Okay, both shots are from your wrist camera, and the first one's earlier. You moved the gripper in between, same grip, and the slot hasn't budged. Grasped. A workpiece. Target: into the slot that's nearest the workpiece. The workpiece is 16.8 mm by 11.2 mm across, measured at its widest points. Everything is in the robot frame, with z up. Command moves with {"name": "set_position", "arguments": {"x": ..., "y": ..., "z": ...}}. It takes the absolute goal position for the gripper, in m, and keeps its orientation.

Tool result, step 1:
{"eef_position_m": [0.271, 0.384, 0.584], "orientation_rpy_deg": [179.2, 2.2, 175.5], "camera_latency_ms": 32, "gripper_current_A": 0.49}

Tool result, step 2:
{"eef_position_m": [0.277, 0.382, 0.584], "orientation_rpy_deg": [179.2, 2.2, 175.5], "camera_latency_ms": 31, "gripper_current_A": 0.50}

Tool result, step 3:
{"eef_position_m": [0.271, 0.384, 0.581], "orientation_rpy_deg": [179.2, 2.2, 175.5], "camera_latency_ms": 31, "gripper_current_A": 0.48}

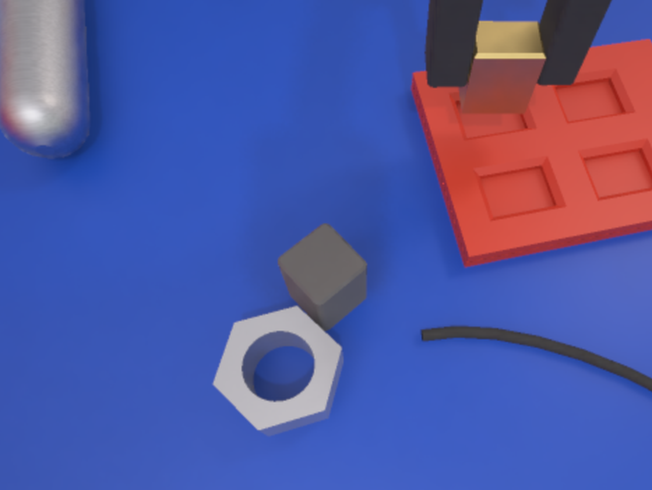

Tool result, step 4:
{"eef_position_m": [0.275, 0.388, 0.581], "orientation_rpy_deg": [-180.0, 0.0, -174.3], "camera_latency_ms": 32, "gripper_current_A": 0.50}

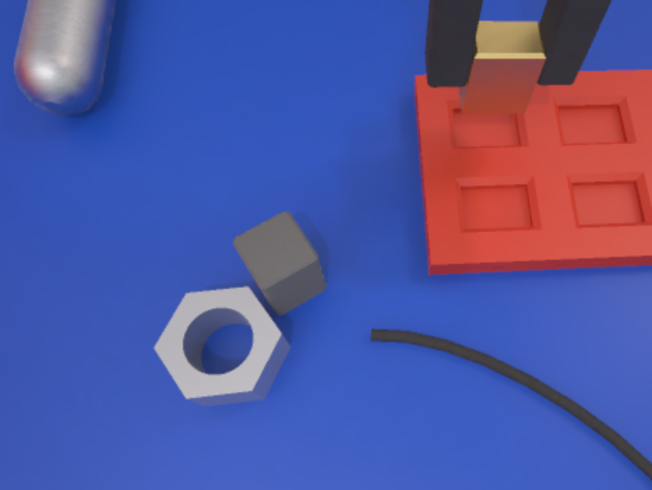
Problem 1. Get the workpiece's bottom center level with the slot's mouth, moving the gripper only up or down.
{"name": "set_position", "arguments": {"x": 0.275, "y": 0.388, "z": 0.567}}
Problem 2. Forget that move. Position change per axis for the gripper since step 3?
[0.004, 0.004, 0.000]
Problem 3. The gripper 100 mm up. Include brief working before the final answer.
Now at [0.275, 0.388, 0.581]
Move by [0.000, 0.000, 0.100]
x: 0.275 + 0.000 = 0.275
y: 0.388 + 0.000 = 0.388
z: 0.581 + 0.100 = 0.681
Final answer: {"name": "set_position", "arguments": {"x": 0.275, "y": 0.388, "z": 0.681}}
